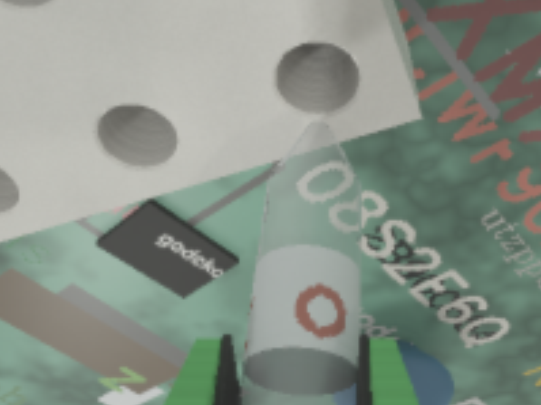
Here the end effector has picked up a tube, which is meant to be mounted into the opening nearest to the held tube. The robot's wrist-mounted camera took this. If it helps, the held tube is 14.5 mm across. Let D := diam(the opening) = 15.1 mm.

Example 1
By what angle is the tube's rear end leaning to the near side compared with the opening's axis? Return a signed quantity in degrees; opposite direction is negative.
-8.9

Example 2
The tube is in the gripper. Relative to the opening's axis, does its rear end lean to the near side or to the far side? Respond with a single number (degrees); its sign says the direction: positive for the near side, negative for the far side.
-8.9

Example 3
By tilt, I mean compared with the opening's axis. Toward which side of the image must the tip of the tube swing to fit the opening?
Left

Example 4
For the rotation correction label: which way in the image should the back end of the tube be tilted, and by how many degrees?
Right, 2.5°

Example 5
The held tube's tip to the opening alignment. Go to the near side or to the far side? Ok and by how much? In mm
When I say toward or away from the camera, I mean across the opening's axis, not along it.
Near side, 2 mm

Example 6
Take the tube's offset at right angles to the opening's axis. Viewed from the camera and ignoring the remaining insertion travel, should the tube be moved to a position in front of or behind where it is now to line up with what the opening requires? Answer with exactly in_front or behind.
in_front

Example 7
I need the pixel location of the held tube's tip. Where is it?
[318, 128]

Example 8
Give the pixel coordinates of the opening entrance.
[317, 81]

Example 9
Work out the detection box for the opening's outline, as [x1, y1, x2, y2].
[275, 43, 359, 115]

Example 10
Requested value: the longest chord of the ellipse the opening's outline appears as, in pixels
85 px

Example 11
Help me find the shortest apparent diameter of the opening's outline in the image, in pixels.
71 px

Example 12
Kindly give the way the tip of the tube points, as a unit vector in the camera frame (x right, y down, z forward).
[0.05, -0.76, 0.65]

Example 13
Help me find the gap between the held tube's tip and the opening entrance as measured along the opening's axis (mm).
11 mm
